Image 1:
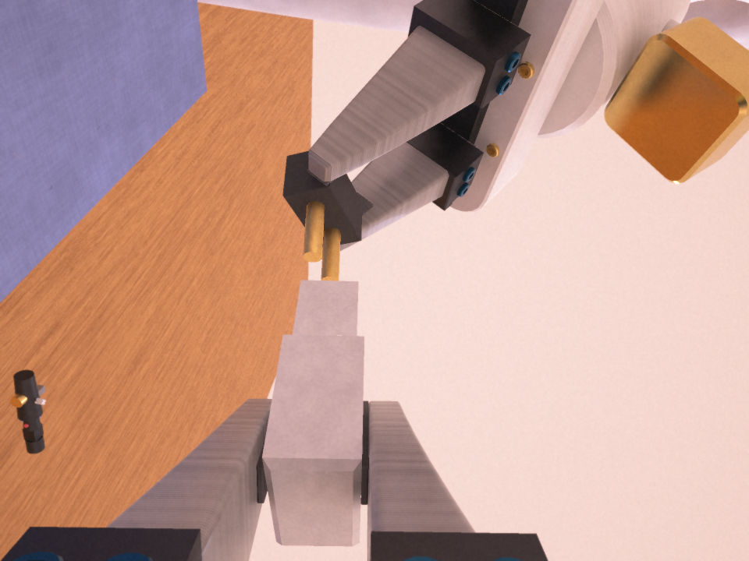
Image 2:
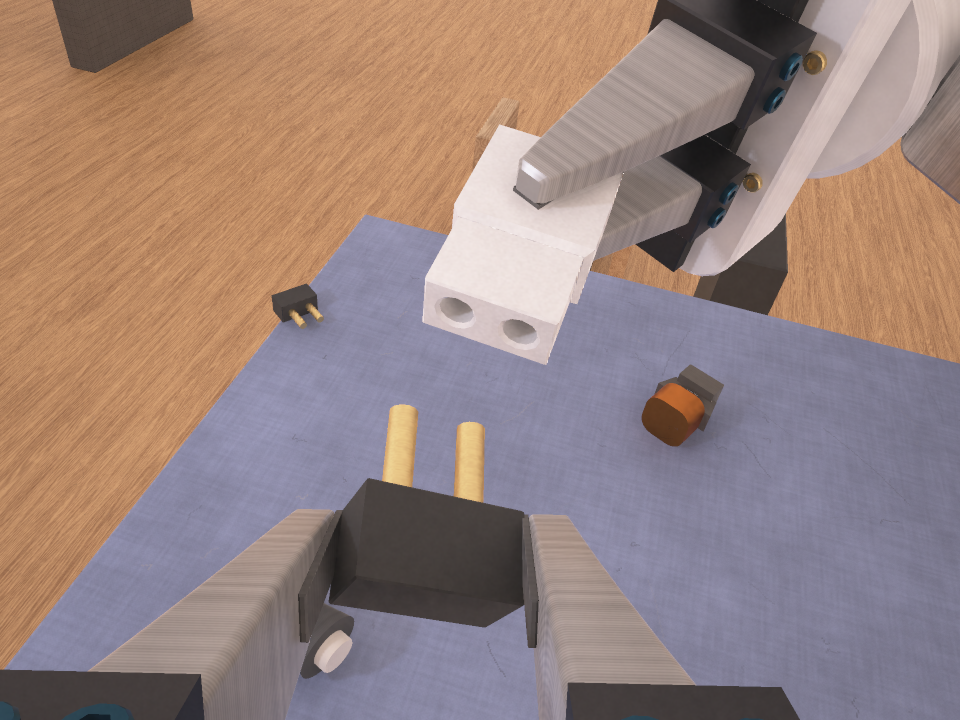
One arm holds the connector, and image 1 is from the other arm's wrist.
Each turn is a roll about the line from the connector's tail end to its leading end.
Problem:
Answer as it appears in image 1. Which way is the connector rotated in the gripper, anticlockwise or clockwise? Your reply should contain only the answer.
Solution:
Anticlockwise
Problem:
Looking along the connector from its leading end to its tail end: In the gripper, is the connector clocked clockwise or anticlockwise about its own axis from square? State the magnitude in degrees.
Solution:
Anticlockwise, 25°
